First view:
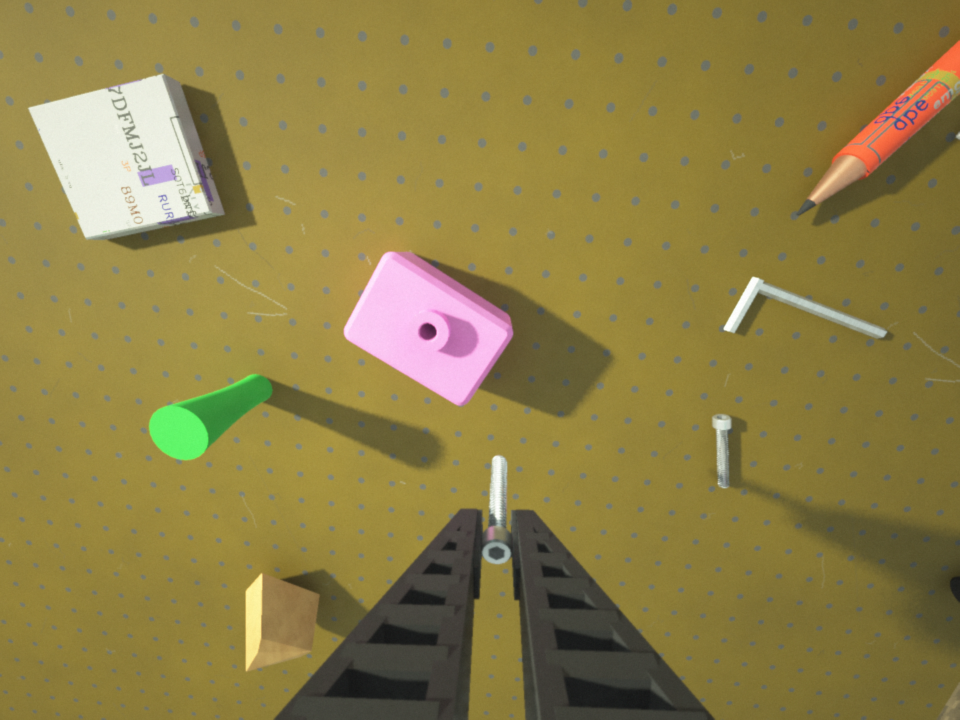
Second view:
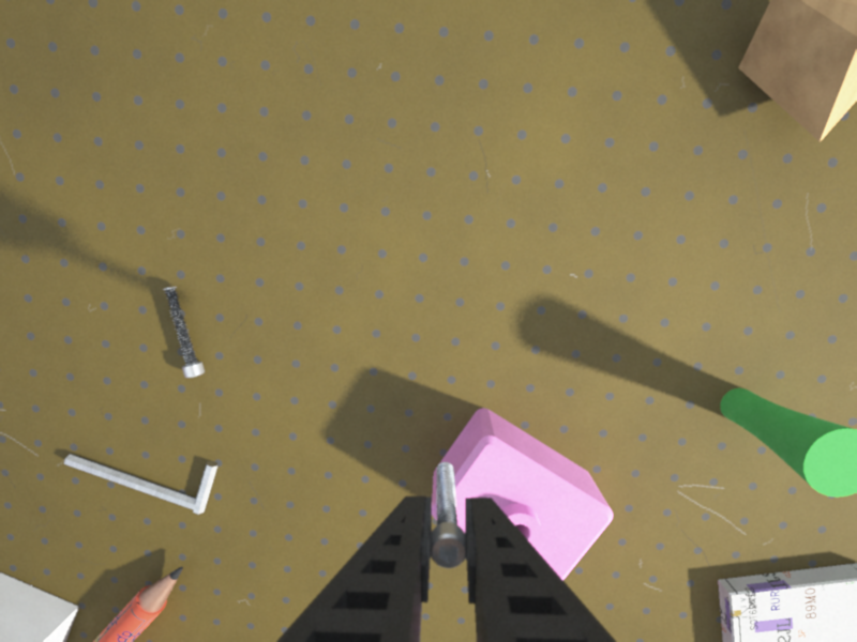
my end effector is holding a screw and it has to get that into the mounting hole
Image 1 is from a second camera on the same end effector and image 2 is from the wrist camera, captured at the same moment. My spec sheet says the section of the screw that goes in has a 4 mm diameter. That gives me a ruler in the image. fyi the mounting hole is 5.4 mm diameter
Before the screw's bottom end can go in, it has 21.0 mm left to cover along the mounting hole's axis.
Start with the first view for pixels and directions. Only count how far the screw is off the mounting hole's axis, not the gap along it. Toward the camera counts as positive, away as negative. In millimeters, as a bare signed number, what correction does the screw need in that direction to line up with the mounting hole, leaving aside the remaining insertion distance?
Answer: 24.6
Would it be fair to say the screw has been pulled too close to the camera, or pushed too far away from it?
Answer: pushed
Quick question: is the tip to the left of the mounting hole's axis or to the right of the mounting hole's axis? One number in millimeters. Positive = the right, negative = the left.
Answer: 28.5
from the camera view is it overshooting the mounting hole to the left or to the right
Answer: to the right
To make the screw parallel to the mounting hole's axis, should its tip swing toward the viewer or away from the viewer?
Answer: away
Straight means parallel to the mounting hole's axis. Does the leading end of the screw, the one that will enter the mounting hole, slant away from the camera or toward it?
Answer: toward
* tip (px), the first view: (499, 461)
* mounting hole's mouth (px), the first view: (428, 332)
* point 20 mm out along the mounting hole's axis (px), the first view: (414, 348)
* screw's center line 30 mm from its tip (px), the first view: (496, 551)
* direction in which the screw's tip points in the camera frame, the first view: [0.07, -0.33, 0.94]
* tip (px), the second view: (445, 469)
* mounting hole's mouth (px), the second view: (520, 533)
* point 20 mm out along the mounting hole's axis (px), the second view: (533, 586)
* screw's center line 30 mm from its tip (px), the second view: (448, 551)
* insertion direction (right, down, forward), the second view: [0.04, -0.18, 0.98]
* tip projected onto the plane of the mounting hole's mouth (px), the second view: (445, 431)
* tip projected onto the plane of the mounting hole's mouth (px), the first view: (499, 426)
